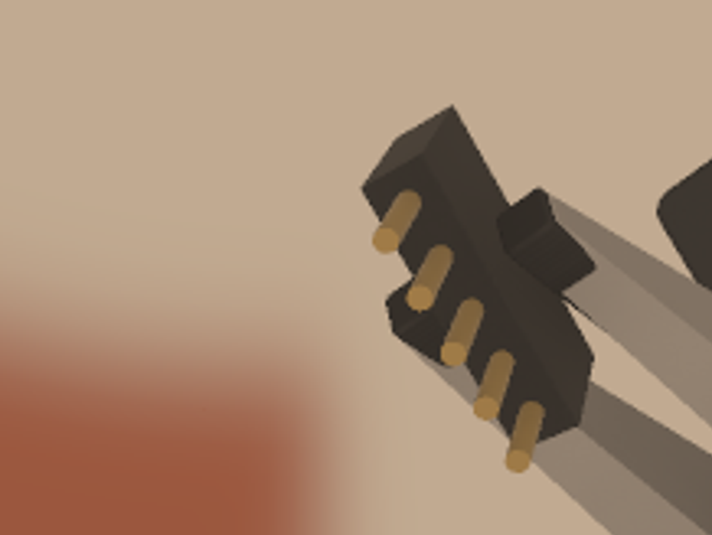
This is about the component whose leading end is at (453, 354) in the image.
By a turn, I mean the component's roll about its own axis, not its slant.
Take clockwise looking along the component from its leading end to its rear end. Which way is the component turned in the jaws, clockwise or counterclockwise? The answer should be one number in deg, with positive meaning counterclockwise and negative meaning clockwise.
-8

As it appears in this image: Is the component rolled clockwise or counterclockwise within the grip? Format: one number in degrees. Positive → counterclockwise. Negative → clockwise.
-8

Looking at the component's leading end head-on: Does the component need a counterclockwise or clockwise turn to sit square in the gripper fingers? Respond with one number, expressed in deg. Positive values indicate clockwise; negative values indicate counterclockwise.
-8

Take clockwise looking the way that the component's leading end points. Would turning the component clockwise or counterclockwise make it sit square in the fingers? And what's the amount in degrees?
clockwise, 8°
